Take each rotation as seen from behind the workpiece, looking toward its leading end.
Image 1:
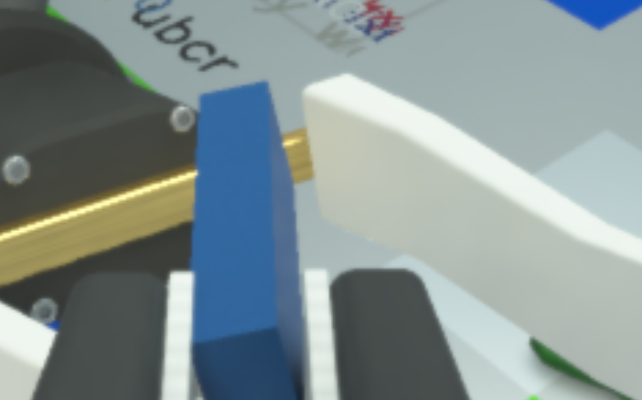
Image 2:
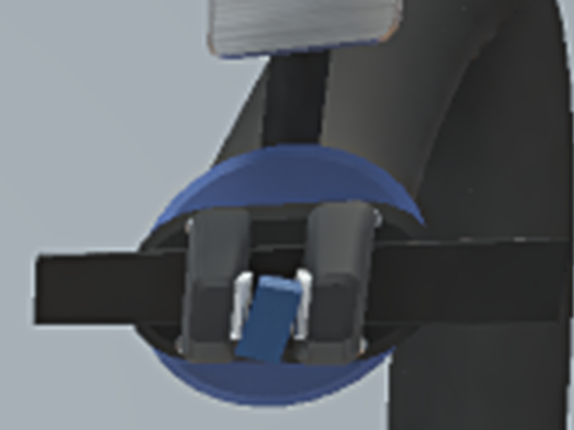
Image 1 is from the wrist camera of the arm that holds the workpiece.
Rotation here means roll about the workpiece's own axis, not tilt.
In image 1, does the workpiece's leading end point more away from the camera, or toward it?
away

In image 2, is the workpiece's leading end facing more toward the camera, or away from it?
toward

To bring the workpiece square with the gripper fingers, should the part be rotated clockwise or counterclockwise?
clockwise
